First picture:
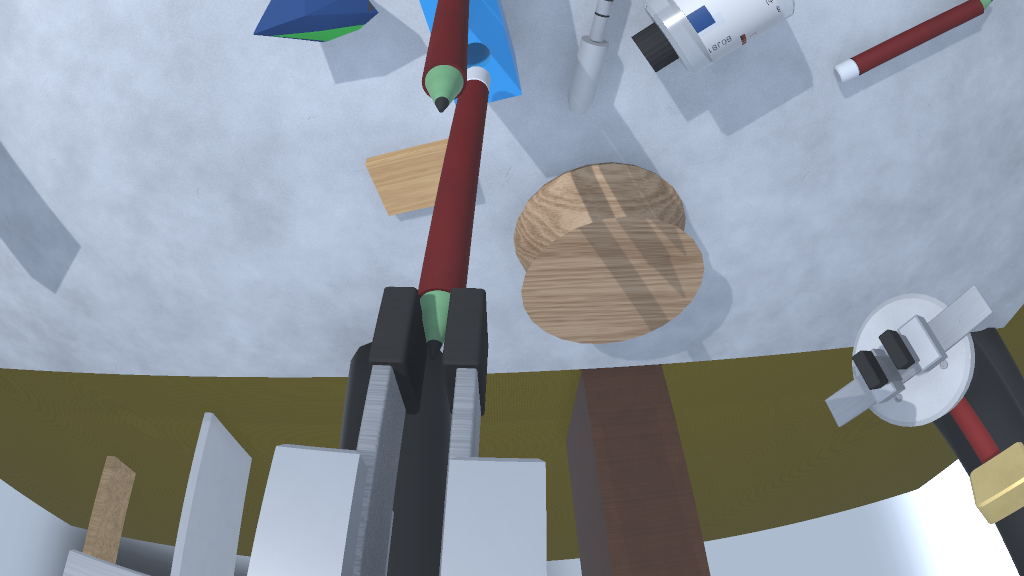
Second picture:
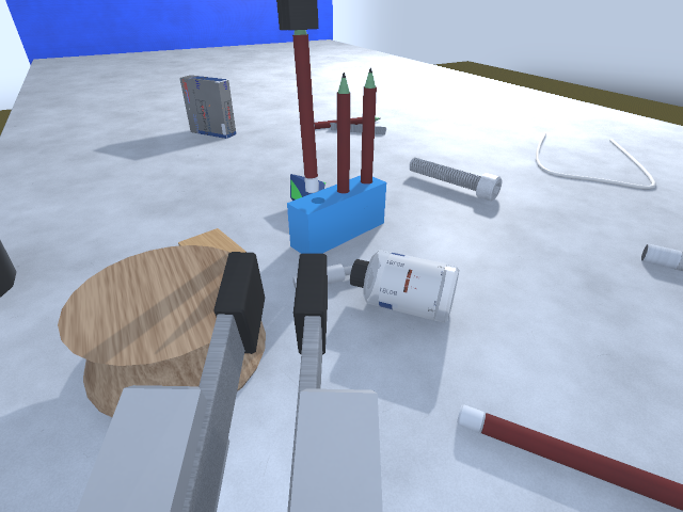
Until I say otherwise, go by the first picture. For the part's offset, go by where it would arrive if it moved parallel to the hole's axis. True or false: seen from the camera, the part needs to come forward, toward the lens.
True
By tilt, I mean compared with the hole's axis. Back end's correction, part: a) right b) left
a
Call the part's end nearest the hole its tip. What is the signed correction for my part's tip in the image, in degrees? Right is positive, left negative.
-5°
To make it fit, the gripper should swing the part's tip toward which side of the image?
Left
